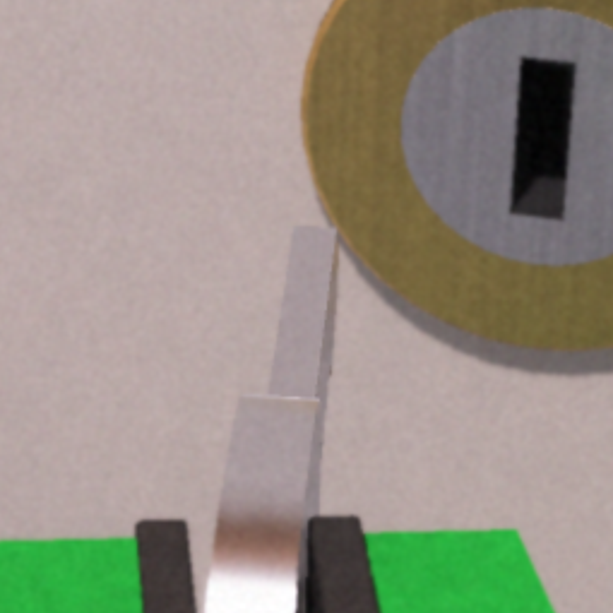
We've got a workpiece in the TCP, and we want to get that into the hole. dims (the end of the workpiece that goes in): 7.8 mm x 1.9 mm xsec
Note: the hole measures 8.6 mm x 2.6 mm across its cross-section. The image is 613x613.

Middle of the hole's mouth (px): [542, 139]
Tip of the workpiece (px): [317, 270]
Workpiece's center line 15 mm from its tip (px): [292, 450]
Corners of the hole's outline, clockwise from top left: [520, 55], [576, 62], [563, 220], [509, 213]
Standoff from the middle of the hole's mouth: 0.014 m
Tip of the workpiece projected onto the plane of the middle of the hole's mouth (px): [385, 133]
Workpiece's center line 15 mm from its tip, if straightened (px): [230, 445]

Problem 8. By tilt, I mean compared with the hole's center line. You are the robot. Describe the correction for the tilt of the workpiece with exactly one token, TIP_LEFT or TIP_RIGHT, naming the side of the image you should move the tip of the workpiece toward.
TIP_RIGHT

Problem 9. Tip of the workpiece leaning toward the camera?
No

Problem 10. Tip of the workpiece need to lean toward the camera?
Yes

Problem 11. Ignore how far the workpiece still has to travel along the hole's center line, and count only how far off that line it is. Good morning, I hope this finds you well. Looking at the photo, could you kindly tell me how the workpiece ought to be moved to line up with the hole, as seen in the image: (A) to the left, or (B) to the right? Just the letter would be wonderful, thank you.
B

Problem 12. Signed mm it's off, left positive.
7 mm

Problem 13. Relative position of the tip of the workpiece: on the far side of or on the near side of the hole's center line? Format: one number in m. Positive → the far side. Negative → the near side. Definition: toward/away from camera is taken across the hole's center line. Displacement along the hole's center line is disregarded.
0.003
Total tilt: 10 degrees
